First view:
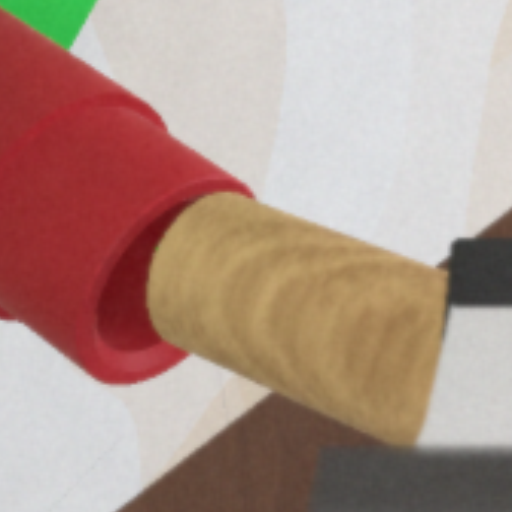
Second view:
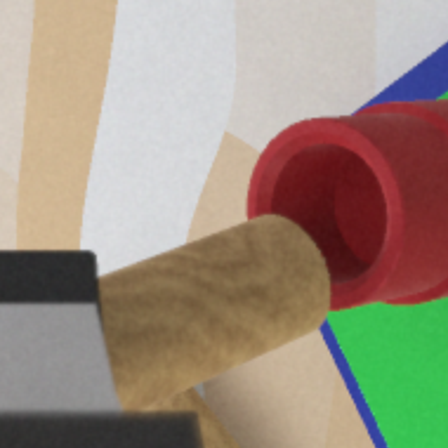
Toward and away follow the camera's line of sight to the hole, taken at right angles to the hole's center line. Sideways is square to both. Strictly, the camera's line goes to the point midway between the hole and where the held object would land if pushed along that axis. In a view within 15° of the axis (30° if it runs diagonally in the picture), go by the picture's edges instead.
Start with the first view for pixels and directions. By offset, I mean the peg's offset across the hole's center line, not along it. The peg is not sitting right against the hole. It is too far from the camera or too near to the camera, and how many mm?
Too near to the camera, by 8.4 mm.
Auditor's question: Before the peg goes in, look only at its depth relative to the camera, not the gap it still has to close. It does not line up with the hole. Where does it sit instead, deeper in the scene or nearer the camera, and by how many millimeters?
Nearer the camera, 8.4 mm
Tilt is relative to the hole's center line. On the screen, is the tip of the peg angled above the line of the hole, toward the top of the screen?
No
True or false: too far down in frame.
False
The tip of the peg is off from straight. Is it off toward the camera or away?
away
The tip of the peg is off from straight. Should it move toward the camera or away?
toward
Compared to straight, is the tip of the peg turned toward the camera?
No
